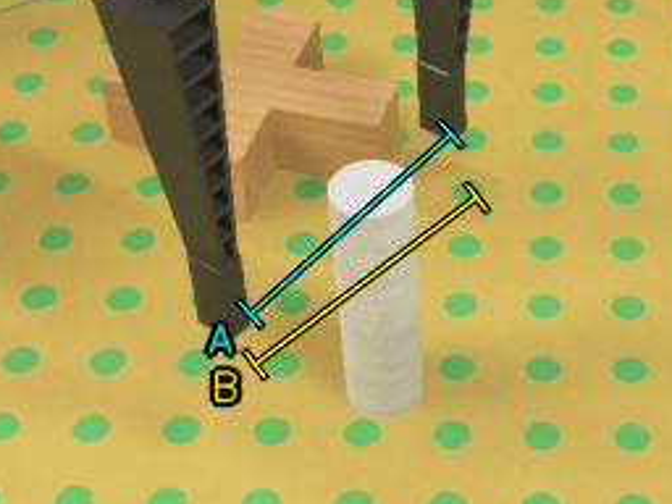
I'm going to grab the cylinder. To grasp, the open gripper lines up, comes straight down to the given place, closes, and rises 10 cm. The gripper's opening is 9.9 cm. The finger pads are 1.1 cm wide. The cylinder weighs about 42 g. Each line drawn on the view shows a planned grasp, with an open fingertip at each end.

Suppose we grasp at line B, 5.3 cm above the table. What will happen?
It's held firmly, and lifts cleanly.
